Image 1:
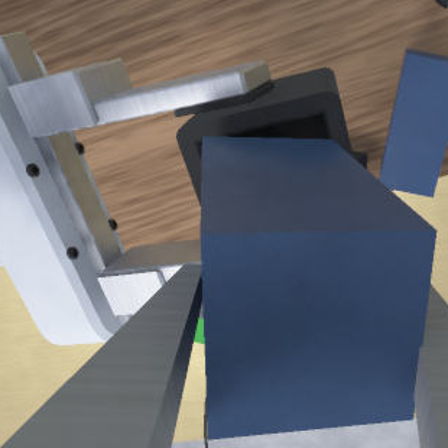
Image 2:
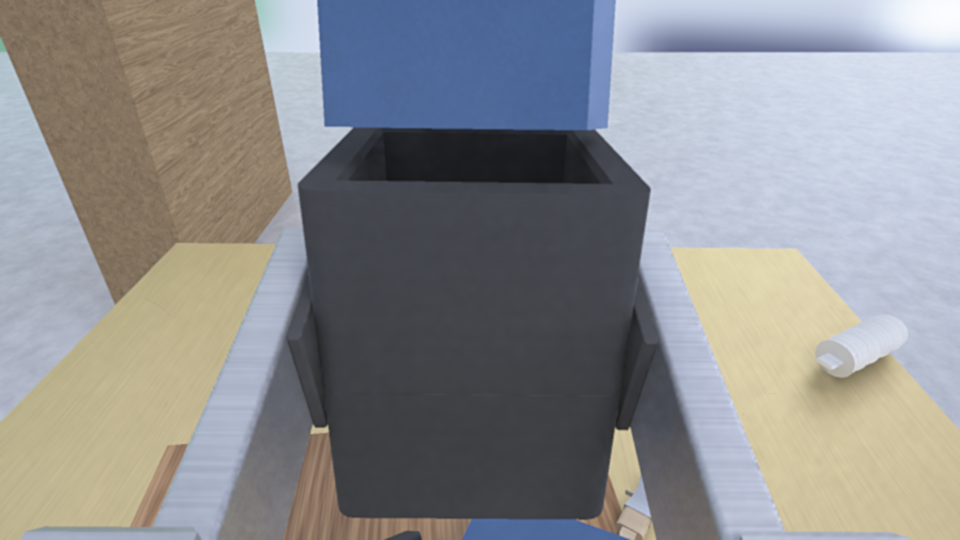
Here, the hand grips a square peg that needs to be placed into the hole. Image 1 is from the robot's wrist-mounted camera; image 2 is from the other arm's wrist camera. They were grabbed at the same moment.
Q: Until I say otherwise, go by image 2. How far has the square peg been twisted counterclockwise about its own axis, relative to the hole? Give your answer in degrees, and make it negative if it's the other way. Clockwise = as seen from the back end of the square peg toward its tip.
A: -17
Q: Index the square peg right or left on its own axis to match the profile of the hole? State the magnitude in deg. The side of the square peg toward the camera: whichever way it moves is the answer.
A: right, 17°
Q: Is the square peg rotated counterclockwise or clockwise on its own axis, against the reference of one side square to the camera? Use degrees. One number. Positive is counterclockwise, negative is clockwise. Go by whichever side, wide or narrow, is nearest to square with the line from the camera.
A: -16
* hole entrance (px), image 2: (475, 149)
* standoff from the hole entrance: 5 mm
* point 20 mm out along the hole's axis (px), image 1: (273, 210)
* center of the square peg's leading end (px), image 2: (484, 127)
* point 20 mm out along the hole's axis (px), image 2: (476, 26)
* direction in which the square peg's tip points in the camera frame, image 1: [-0.23, -0.37, 0.90]
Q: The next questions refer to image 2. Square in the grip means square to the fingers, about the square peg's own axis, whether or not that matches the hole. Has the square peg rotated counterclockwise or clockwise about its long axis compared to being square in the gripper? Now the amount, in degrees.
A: 0°
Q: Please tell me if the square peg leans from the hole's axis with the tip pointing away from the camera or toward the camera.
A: toward
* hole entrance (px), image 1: (278, 188)
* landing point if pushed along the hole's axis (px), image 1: (269, 195)
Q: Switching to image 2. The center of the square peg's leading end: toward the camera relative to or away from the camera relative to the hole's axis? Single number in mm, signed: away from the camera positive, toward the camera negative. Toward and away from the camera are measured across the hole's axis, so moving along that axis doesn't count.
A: -3
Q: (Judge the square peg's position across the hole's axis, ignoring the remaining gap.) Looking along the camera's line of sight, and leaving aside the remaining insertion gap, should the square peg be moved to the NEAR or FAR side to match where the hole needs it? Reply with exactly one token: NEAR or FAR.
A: FAR
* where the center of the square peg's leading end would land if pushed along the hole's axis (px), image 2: (484, 154)
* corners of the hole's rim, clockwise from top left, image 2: (383, 127), (567, 129), (605, 182), (343, 178)
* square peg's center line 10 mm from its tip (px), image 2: (485, 64)
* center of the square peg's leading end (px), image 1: (268, 200)
